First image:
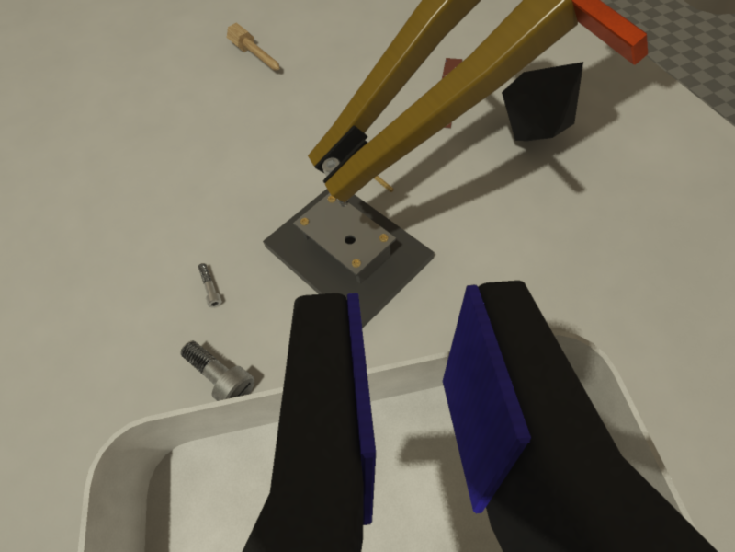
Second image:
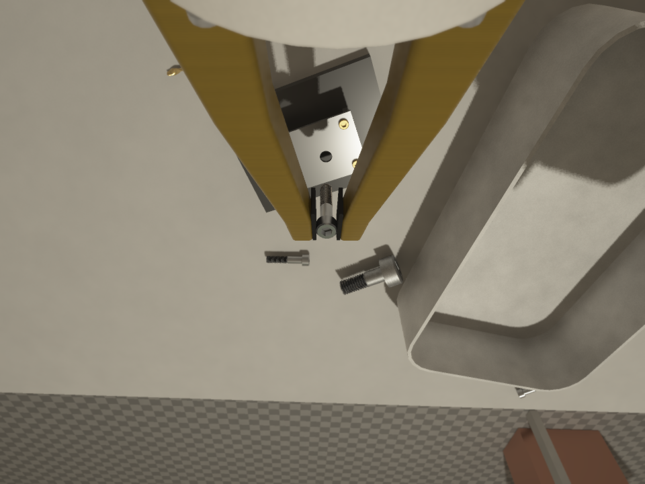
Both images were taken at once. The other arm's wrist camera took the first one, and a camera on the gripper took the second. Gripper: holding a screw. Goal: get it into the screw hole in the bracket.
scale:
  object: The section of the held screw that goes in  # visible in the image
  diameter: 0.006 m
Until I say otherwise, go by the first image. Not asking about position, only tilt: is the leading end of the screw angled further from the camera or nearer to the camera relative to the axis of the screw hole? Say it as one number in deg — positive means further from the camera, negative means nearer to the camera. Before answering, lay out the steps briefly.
Leading end at (343, 202)
30 mm back along its center line: (332, 168)
If it were straight, that would be at (337, 165)
The difference has a component of 1.6 px nearer to the camera
At about 1.47 px/mm, that's 1.6 / 1.47 = 1.1 mm
Its tail end leans asin(1.1 / 30) = 2° that way, so its leading end points further from the camera
=> +2
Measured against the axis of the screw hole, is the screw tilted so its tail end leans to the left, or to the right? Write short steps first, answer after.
Leading end at (343, 202)
30 mm back along its center line: (332, 168)
If it were straight, that would be at (337, 165)
The difference has a component of 5.6 px to the left
At about 1.96 px/mm, that's 5.6 / 1.96 = 2.9 mm
Its tail end leans asin(2.9 / 30) = 6° that way, so its leading end points to the right
=> Left
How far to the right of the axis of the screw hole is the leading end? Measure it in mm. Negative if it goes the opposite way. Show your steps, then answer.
Leading end at (343, 202), screw hole at (350, 239)
Gap along the axis ≈ 37.5 mm
Pushed straight in, it lands at (350, 239)
Its miss has a component of 0.0 px to the right
Scale that way ≈ 1.56 px/mm
Offset = 0.0 / 1.56 = 0.0 mm
=> 0.0
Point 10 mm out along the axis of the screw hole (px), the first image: (348, 230)
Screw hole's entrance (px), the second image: (325, 156)
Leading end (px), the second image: (326, 188)
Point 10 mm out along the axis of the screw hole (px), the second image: (326, 164)
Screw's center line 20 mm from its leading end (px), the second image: (326, 213)
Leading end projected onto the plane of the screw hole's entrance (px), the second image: (325, 156)
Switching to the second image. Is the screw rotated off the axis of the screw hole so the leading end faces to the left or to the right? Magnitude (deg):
0°
